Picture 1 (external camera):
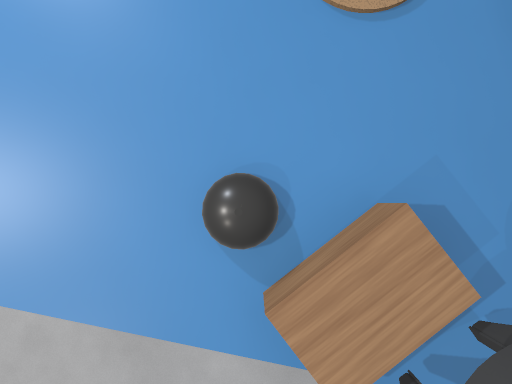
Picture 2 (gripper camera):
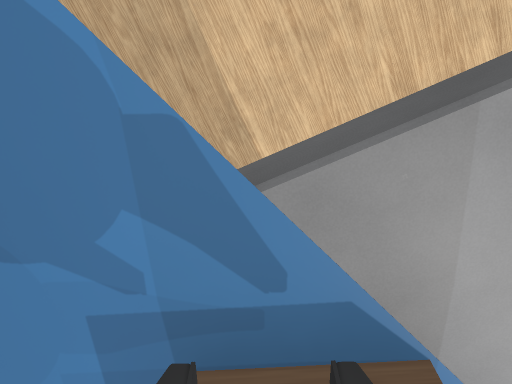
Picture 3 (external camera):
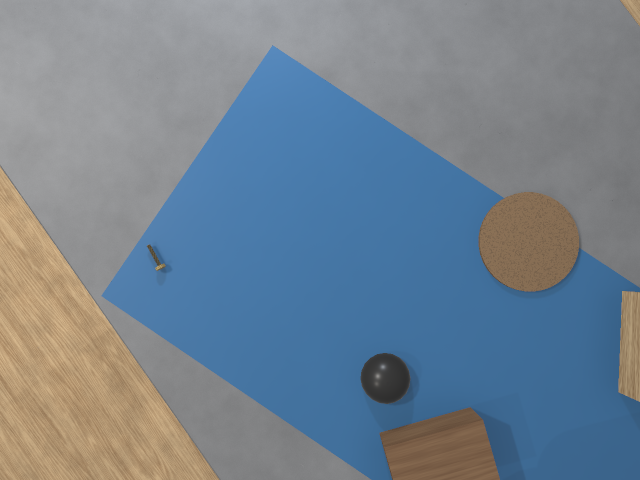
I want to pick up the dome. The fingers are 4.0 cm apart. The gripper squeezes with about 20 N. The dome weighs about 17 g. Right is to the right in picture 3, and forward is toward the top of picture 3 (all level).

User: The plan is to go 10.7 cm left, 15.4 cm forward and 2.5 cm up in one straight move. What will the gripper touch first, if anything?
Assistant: The block
